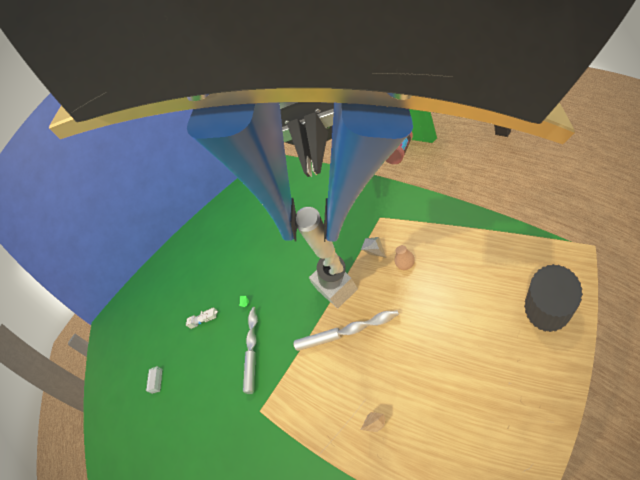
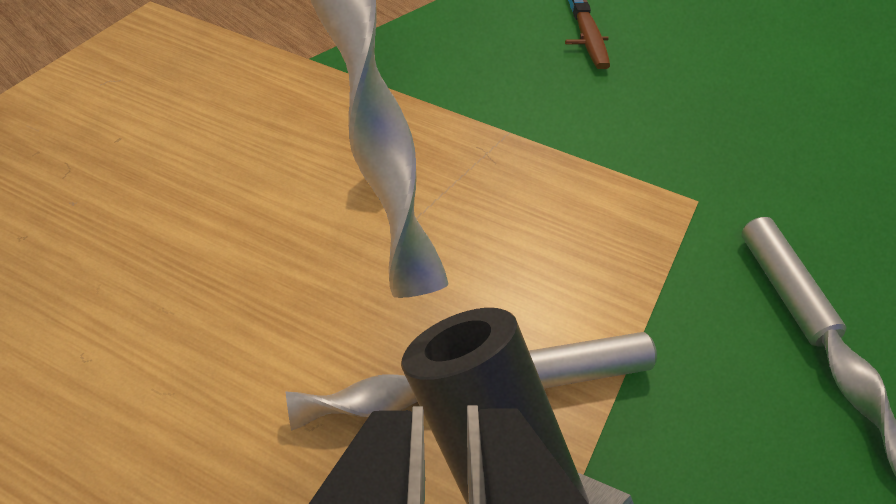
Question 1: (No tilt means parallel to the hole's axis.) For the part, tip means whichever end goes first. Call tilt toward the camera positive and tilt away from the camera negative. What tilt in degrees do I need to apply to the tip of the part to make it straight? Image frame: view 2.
+3°
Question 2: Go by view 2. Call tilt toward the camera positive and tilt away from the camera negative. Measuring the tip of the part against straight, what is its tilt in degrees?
-3°
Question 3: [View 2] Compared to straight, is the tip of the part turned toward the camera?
No
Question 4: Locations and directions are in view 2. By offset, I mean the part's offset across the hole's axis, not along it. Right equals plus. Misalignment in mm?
-2.9 mm
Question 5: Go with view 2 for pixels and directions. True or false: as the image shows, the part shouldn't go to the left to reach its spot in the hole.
True
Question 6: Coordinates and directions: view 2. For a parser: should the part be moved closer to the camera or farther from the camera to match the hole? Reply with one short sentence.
It should be moved closer to the camera.
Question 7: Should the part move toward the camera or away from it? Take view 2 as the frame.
toward
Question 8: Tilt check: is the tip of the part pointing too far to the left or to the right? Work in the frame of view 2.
left
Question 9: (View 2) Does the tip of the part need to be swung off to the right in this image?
Yes.
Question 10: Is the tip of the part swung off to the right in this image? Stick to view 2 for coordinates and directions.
No.
